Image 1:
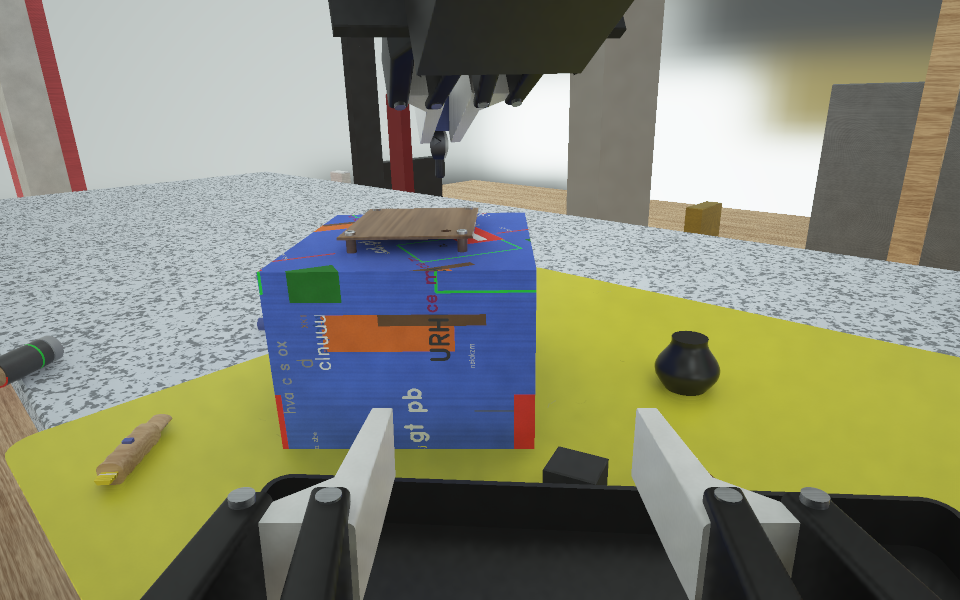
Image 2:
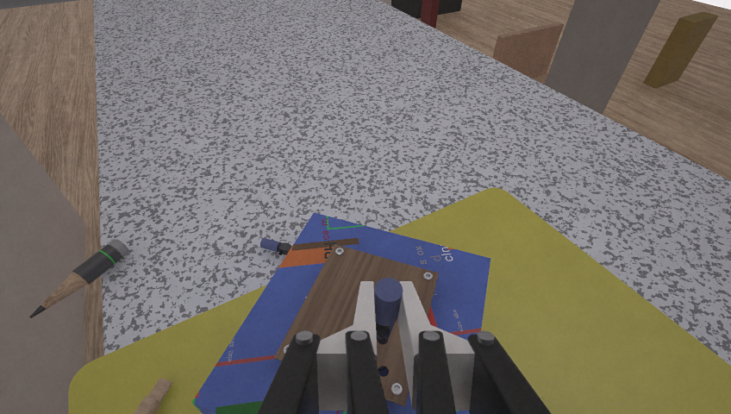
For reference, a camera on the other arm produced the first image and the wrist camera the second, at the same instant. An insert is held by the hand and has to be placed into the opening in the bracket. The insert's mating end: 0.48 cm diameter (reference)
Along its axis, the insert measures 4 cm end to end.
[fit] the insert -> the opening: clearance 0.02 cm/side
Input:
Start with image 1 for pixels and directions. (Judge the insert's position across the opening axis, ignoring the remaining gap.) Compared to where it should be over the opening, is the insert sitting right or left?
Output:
left

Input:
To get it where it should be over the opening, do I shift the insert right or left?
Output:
right

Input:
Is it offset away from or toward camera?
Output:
Away

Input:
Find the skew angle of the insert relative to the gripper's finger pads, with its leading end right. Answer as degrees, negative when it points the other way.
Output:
-1
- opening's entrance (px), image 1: (446, 230)
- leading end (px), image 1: (440, 177)
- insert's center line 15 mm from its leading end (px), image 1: (439, 146)
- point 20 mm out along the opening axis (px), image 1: (444, 190)
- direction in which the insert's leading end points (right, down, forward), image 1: [0.00, 0.94, 0.33]
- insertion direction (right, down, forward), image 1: [0.02, 0.94, 0.33]
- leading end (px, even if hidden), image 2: (382, 340)
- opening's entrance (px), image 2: (383, 371)
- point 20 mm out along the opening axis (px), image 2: (385, 352)
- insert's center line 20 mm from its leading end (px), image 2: (385, 317)
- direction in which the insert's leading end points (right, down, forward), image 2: [-0.02, 0.70, 0.71]
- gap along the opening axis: 26.2 mm
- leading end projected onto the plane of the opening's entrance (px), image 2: (380, 365)
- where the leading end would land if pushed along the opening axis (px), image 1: (442, 230)
